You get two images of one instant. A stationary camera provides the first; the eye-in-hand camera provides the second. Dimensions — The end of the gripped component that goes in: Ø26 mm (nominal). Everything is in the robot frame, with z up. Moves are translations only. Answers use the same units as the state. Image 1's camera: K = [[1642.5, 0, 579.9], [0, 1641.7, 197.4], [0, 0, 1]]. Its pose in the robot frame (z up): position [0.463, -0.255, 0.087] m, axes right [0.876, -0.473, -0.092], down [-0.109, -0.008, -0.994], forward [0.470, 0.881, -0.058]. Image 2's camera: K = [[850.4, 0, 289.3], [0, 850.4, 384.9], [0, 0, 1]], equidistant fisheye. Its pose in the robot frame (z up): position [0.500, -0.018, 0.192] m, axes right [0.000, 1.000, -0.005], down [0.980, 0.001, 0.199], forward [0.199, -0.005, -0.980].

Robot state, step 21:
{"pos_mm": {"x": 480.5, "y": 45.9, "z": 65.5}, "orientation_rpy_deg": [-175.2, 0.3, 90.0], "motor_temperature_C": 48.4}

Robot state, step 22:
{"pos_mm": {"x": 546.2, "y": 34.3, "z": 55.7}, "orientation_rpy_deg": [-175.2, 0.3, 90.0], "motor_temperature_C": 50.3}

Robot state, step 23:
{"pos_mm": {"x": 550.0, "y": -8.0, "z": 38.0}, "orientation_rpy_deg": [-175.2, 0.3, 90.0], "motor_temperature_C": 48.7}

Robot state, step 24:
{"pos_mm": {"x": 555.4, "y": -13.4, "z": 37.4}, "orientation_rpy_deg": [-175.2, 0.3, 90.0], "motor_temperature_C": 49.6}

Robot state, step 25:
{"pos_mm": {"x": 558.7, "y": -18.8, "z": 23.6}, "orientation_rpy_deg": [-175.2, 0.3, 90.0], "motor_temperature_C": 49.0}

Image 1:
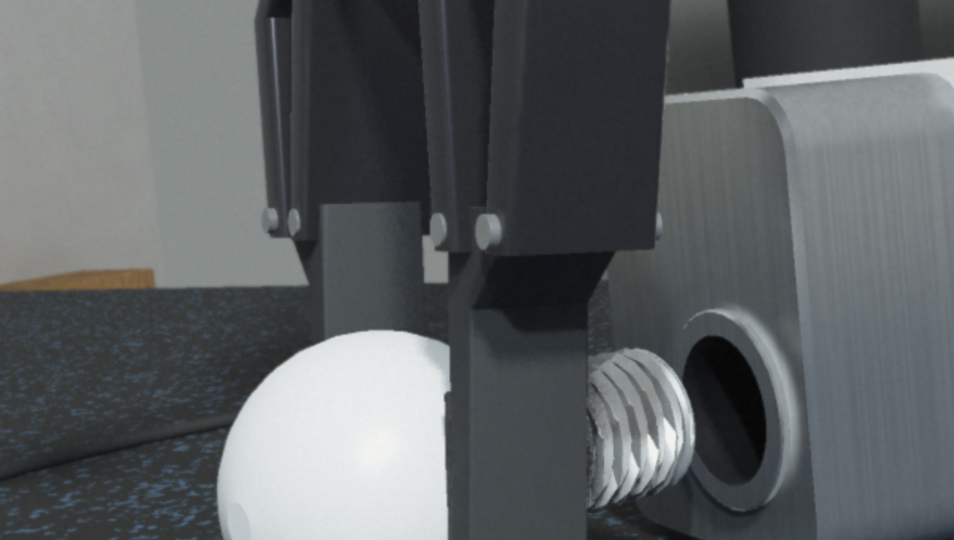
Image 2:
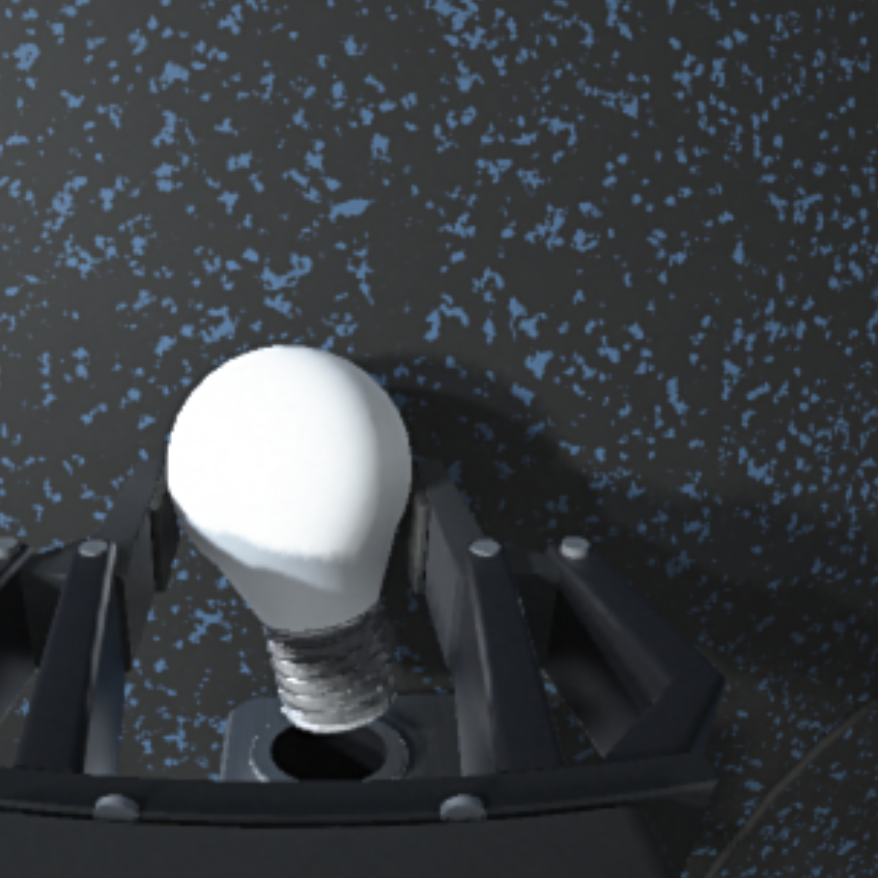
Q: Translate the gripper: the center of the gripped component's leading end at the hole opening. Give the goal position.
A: {"x": 572.8, "y": -21.0, "z": 22.9}
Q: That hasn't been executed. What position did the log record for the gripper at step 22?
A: {"x": 546.2, "y": 34.3, "z": 55.7}
